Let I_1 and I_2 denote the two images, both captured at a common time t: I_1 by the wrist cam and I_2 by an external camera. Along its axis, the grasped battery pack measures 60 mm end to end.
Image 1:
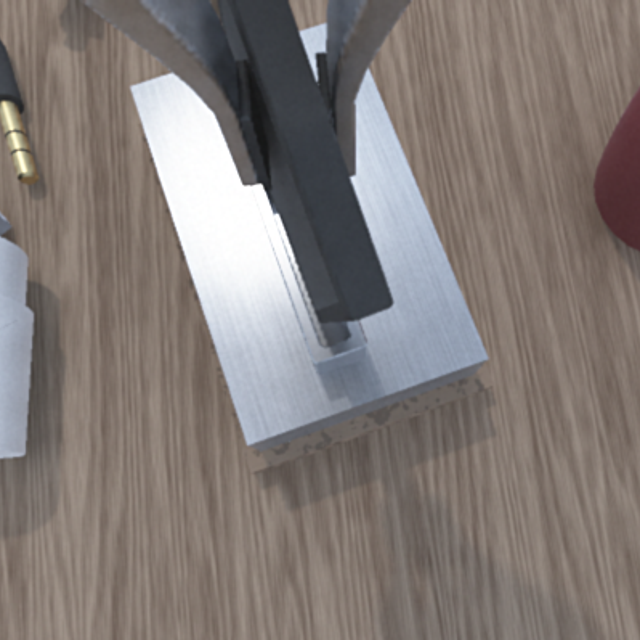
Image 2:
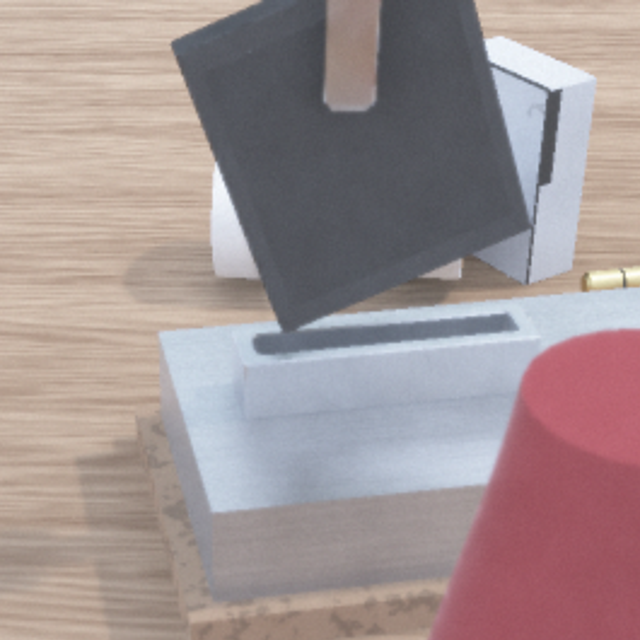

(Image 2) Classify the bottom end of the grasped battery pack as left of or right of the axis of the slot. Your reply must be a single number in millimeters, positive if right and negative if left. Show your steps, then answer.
Lower end at (402,274), slot at (385,332)
Gap along the axis ≈ 12.1 mm
Pushed straight in, it lands at (399,330)
Its miss has a component of 13.3 px right
Scale that way ≈ 5.12 px/mm
Offset = 13.3 / 5.12 = 2.6 mm
So: +2.6

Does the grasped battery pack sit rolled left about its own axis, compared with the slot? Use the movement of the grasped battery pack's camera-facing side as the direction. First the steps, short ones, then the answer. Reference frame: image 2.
Across its lower end, its midline runs from (280,327) to (527,221)
Matched to the slot, that would run from (279,325) to (528,223)
So it's rolled about 2° right
So: No

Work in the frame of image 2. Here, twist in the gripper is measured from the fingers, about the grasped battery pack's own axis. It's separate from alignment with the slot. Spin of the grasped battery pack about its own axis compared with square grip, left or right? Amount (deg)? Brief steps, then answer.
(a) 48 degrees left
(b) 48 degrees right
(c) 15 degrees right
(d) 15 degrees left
Across its lower end, its midline runs from (280,327) to (527,221)
Square in the fingers, that would run from (276,309) to (535,238)
So it's rolled about 15° right
So: c

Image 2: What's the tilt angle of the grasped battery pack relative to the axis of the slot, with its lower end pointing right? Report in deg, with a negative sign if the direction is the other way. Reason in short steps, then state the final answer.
Lower end at (402,274)
50 mm back along its center line: (328,40)
If it were straight, that would be at (419,13)
The difference has a component of 89.3 px left
At about 5.78 px/mm, that's 89.3 / 5.78 = 15.4 mm
Its tail end leans asin(15.4 / 50) = 18° that way, so its lower end points right
So: +18

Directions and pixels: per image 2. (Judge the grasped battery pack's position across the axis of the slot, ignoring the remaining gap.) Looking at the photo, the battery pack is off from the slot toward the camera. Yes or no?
No

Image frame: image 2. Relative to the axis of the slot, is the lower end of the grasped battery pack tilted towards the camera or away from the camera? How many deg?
Away, 8 degrees

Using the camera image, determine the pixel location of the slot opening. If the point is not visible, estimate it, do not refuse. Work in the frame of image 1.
(302,249)

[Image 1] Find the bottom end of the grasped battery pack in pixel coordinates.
(293,216)

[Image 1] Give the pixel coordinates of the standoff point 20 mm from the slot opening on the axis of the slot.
(293,209)

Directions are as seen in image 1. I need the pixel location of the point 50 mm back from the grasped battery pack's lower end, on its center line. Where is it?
(300,146)

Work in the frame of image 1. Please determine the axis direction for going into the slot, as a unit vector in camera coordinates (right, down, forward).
[0.01, 0.16, 0.99]

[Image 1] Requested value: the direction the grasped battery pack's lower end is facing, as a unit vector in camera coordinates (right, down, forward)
[-0.13, -0.14, 0.98]

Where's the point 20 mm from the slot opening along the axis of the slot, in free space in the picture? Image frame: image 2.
(391,238)

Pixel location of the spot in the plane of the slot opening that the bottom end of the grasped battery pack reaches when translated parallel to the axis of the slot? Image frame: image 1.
(298,240)

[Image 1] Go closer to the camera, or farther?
Closer.

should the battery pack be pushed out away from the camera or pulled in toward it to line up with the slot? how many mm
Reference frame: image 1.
pulled in toward the camera, 2.7 mm
